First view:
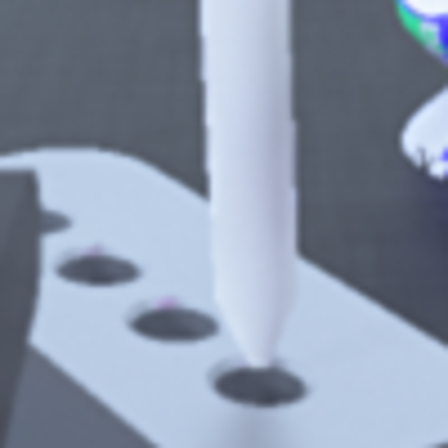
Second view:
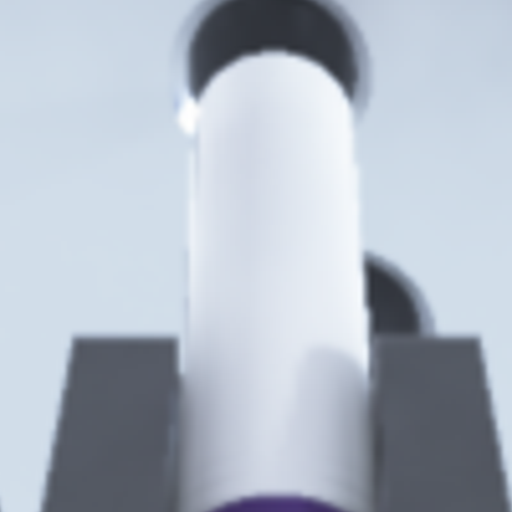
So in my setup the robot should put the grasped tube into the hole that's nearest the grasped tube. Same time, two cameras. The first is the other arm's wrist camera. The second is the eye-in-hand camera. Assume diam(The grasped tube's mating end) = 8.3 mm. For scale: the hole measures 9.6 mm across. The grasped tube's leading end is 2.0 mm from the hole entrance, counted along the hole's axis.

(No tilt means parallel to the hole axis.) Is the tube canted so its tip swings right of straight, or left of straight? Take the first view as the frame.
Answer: Right
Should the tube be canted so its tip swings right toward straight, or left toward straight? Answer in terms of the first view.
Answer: Left
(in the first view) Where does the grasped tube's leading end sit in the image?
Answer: (259, 363)
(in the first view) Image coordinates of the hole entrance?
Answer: (261, 380)
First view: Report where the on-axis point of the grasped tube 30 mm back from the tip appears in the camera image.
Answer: (248, 84)
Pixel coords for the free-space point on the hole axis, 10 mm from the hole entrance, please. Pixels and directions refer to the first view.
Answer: (266, 291)
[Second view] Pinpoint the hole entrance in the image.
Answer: (270, 75)
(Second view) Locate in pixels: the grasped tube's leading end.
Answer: (272, 84)
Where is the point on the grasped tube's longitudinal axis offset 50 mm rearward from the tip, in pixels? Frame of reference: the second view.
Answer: (276, 458)
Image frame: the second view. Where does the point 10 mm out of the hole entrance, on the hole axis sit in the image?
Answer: (254, 127)
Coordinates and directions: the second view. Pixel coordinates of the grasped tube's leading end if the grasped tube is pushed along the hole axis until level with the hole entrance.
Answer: (275, 74)
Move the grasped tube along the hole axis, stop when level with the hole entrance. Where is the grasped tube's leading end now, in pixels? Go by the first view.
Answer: (258, 380)
